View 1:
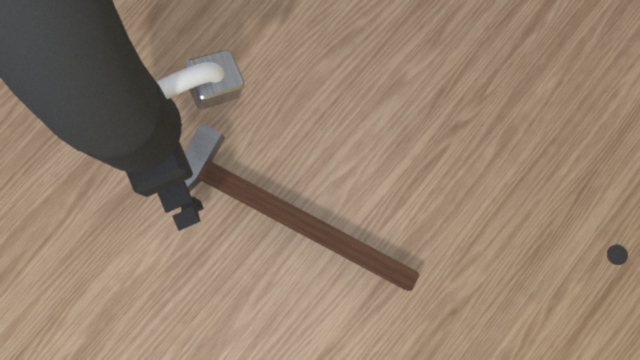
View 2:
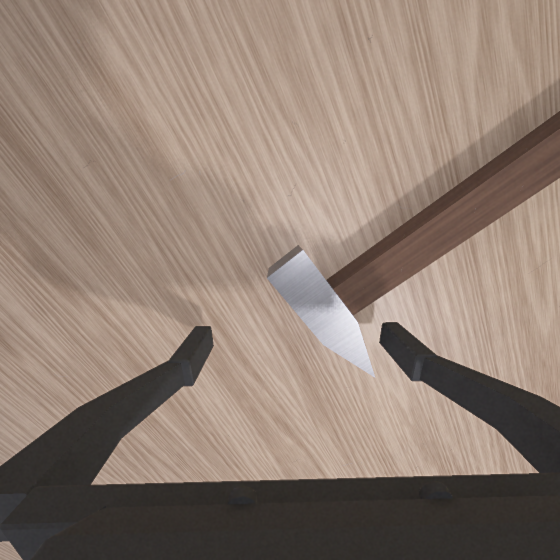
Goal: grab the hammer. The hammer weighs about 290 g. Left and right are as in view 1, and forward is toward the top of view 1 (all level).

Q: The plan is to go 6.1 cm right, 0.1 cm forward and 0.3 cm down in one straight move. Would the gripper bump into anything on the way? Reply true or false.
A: true
